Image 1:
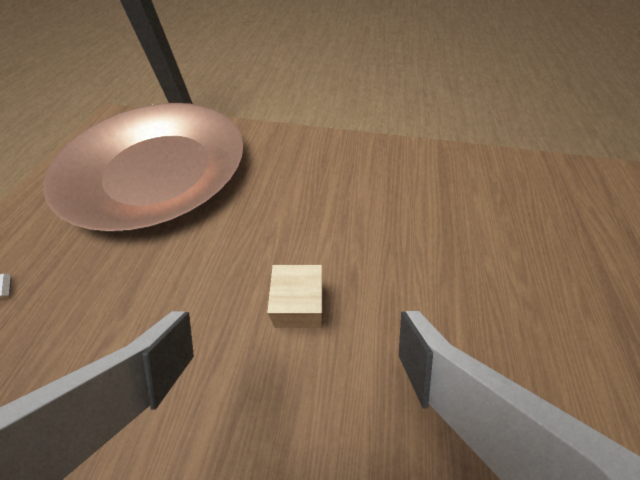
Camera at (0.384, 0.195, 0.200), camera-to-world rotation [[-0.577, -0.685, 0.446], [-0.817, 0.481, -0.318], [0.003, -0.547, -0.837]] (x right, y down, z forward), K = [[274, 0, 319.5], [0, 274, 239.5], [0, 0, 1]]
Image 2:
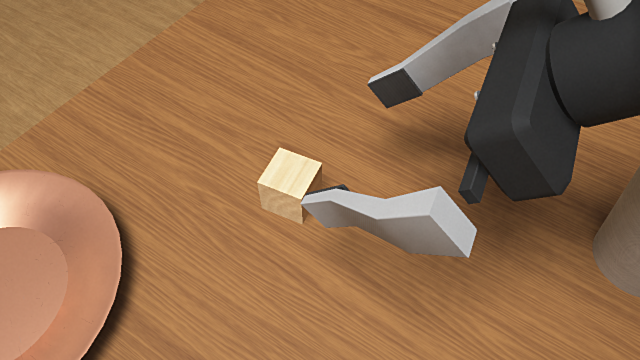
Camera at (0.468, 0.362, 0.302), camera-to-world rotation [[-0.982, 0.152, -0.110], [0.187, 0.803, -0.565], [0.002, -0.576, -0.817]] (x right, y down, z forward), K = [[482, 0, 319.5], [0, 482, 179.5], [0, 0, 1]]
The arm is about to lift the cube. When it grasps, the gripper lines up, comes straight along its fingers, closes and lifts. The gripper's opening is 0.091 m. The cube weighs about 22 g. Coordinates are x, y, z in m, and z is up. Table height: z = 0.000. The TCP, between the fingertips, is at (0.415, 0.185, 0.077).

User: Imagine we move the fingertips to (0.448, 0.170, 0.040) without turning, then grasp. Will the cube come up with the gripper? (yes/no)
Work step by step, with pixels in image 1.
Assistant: Open fingertips: (219, 291) and (365, 291)
Their height above the table: 0.040 m
Way in: clear.
The fingers overlap it by 0.002 m from their tips.
Width at the pads: 0.032 m
Once gripped, the pads press on it head-on.
Weight: about 22 g
Center of mass: (297, 297)
The pads can hold that.
Answer: yes
